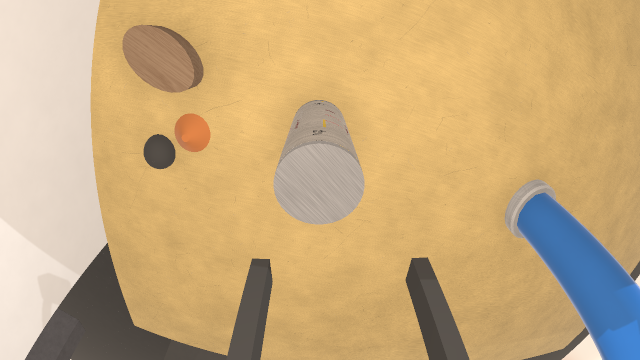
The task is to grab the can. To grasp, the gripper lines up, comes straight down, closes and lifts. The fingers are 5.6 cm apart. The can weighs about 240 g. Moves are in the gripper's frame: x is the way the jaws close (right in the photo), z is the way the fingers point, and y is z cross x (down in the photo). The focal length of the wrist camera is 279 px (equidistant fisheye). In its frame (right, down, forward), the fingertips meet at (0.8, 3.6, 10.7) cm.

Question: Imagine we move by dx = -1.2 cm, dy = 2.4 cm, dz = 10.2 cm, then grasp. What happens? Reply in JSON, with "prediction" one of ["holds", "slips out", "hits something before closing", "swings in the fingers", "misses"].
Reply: {"prediction": "slips out"}

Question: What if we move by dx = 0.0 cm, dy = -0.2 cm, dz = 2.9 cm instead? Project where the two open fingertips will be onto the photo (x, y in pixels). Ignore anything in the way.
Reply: (279, 223) and (393, 224)
